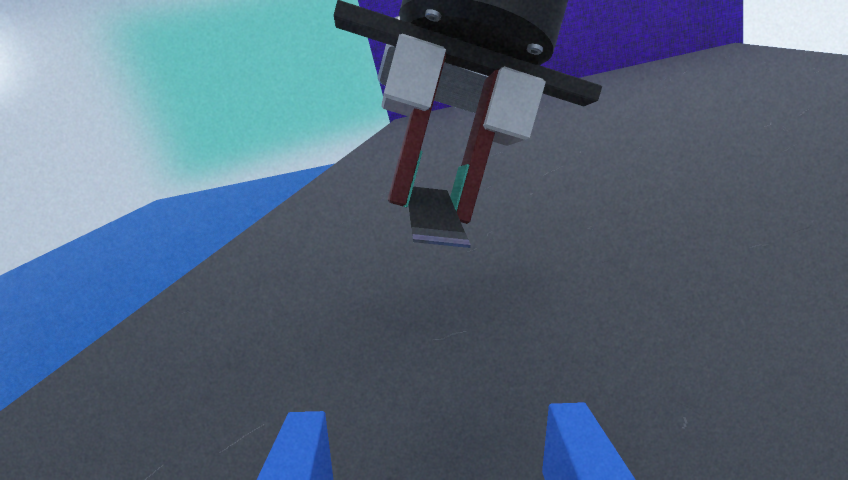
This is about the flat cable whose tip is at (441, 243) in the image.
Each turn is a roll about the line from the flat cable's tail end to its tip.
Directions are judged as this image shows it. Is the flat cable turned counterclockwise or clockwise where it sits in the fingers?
counterclockwise

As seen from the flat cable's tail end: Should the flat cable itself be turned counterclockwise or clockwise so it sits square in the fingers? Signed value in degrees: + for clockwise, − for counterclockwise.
-9.1

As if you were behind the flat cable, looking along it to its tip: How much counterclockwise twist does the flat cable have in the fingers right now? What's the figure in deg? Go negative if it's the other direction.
-9.1

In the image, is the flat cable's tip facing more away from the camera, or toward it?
toward

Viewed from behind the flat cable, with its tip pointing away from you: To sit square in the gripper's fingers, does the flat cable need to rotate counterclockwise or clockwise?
counterclockwise
